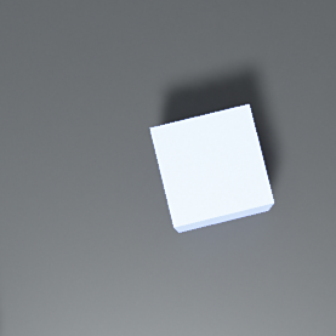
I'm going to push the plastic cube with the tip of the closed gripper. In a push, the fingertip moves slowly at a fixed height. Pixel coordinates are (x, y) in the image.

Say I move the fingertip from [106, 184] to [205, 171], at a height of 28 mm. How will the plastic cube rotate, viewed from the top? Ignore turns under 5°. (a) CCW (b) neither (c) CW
b
